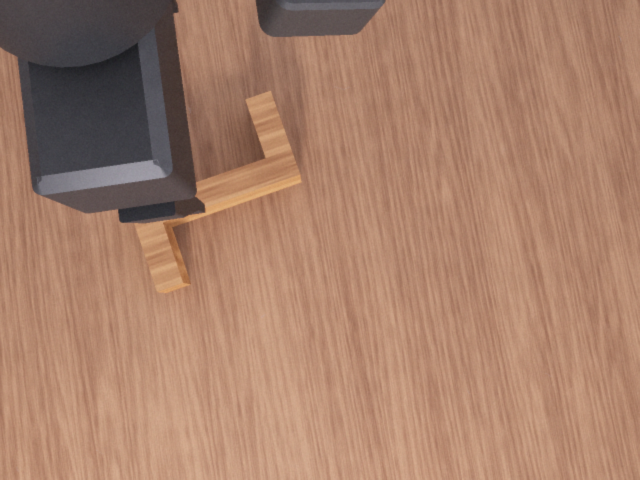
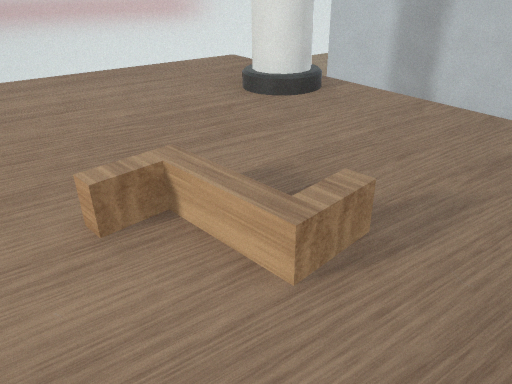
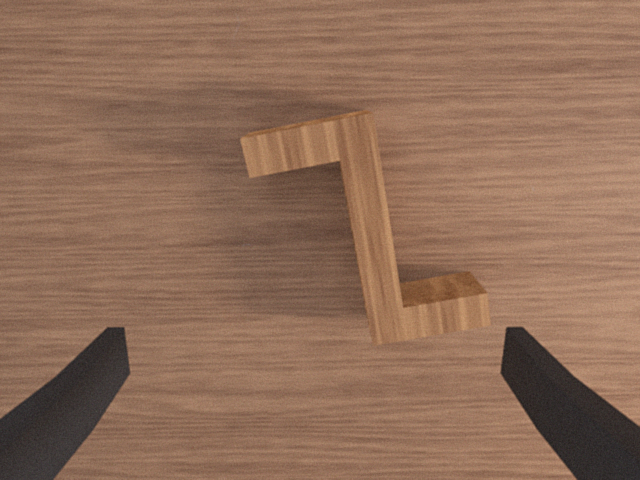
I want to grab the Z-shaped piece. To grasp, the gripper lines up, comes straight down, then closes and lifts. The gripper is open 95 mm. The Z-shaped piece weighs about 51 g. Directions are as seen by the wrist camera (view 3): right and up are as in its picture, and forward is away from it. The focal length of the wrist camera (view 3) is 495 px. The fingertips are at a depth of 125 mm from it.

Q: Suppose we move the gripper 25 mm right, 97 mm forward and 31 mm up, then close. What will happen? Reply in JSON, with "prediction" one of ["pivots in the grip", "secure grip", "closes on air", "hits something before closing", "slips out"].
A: {"prediction": "secure grip"}

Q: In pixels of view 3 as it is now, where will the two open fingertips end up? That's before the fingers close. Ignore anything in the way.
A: [267, 232] and [478, 233]
